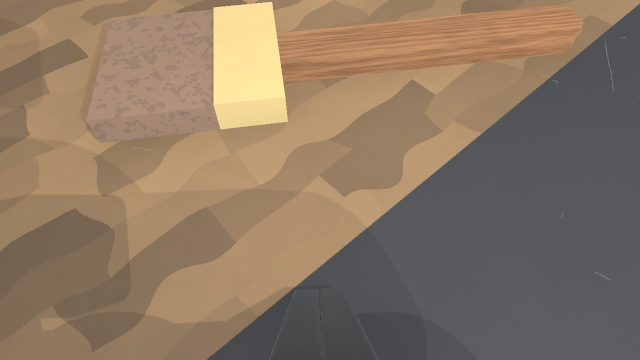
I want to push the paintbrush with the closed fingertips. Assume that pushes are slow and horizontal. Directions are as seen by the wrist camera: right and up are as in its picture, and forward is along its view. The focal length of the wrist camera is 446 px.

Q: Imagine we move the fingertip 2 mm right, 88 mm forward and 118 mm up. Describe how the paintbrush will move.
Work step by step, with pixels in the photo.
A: The push goes from (319, 295) to (323, 1).
In the photo, it goes mostly up.
The center of mass is at (282, 57).
The push's line passes right of the center of mass.
Pushing up, right of the center of mass, turns it counterclockwise.
Answer: It slides, and turns counterclockwise by about 30° (seen from above).
